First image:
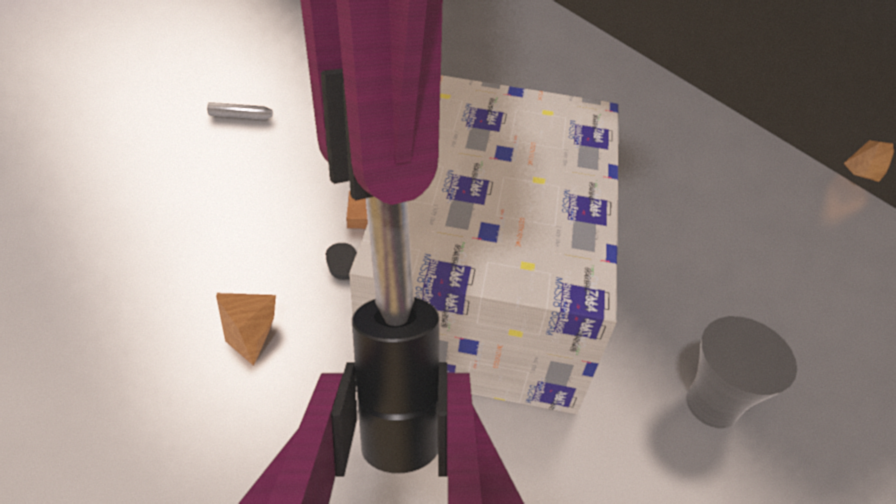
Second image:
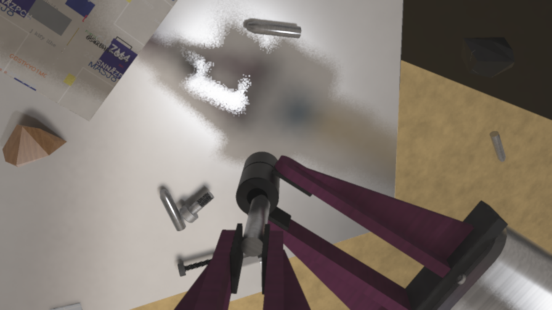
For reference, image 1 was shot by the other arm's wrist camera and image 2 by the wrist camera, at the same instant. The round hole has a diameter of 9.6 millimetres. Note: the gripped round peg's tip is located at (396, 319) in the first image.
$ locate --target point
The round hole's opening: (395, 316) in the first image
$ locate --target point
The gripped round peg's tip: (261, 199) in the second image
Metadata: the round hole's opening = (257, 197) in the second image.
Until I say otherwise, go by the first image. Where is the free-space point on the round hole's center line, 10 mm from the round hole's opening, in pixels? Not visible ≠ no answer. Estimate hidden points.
(393, 276)
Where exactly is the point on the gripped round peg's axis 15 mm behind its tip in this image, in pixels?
(391, 259)
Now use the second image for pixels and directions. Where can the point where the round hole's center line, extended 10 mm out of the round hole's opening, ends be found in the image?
(255, 207)
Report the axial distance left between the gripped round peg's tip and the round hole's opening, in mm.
0
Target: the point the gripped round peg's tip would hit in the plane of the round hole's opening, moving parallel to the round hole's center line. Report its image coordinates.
(261, 199)
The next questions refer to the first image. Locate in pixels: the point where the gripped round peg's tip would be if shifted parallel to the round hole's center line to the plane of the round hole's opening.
(396, 320)
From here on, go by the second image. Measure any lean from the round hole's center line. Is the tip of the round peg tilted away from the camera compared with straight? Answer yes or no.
no
